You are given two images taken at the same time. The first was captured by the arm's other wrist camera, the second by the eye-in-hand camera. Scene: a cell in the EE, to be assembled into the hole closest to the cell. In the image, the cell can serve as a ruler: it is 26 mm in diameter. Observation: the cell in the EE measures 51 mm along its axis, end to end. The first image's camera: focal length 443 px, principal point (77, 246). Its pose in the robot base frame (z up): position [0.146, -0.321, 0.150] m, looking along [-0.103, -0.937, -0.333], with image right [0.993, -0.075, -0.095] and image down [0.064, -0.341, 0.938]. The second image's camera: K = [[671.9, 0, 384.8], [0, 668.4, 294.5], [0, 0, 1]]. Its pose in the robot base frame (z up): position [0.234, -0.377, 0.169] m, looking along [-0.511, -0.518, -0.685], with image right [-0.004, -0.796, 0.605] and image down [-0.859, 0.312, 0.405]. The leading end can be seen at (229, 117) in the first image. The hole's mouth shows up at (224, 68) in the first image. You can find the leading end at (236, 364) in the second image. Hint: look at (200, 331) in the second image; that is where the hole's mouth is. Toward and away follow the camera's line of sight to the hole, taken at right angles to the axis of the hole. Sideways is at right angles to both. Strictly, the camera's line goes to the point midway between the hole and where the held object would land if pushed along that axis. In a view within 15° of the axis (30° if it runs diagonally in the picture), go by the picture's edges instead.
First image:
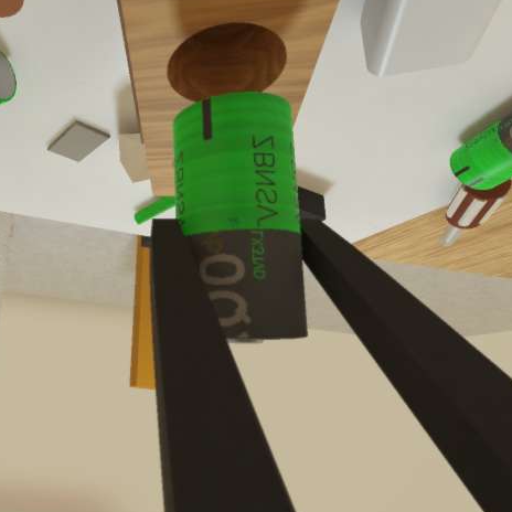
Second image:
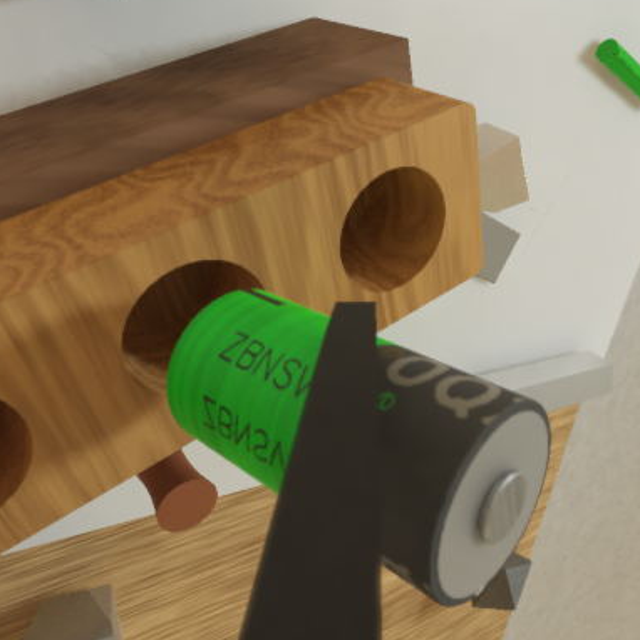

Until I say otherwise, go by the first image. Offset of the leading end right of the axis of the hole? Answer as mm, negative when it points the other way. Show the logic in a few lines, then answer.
Leading end at (229, 117), hole at (224, 68)
Gap along the axis ≈ 14.2 mm
Pushed straight in, it lands at (228, 68)
Its miss has a component of 4.0 px right
Scale that way ≈ 4.37 px/mm
Offset = 4.0 / 4.37 = 0.9 mm
Final answer: +0.9

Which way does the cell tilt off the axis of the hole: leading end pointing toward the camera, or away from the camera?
toward

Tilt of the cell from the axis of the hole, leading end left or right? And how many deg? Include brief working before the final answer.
Leading end at (229, 117)
50 mm back along its center line: (240, 336)
If it were straight, that would be at (234, 332)
The difference has a component of 6.6 px right
At about 5.16 px/mm, that's 6.6 / 5.16 = 1.3 mm
Its rear end leans asin(1.3 / 50) = 1° that way, so its leading end points left
Final answer: 1° left

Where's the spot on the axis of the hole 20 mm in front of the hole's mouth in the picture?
(225, 138)

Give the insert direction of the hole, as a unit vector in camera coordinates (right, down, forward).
[0.10, -0.94, 0.33]

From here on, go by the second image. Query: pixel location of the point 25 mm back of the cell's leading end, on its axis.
(346, 423)

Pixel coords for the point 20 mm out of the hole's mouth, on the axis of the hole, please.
(253, 387)

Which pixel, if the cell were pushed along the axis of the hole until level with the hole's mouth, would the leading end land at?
(199, 326)
